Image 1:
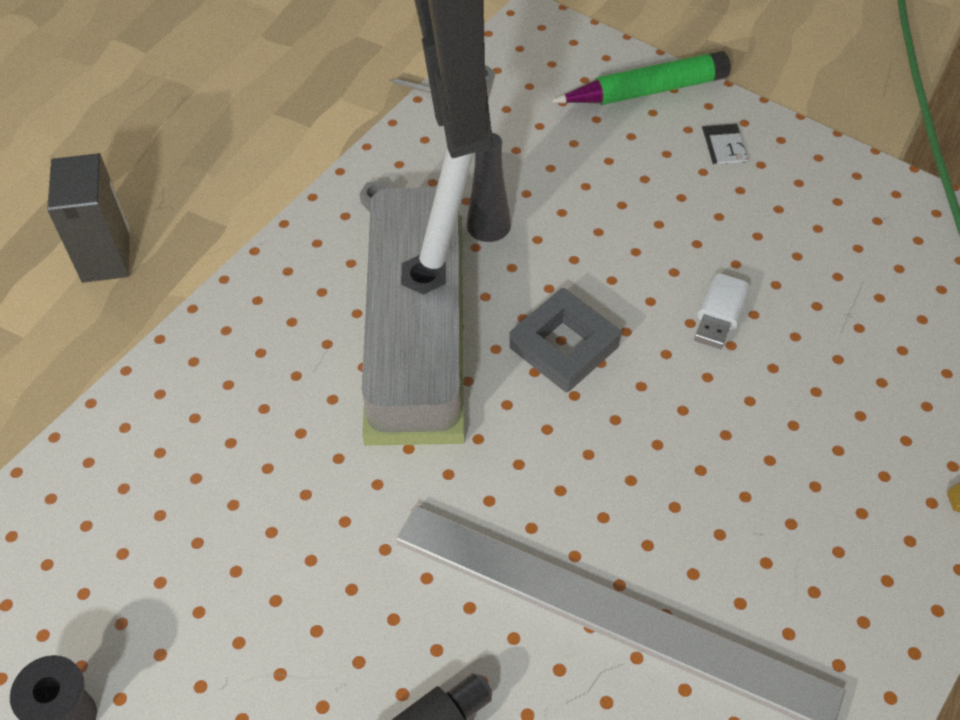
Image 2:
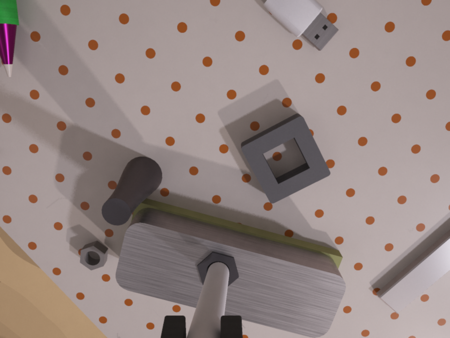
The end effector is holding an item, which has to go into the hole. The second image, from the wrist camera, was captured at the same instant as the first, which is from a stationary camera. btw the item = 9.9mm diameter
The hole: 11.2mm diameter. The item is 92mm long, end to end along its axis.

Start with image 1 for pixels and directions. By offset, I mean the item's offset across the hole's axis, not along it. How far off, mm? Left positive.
-4 mm
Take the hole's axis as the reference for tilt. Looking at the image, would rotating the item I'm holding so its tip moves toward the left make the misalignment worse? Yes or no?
Yes
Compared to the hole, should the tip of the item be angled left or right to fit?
Right.
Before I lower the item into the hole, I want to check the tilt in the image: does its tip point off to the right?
No
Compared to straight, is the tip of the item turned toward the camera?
Yes
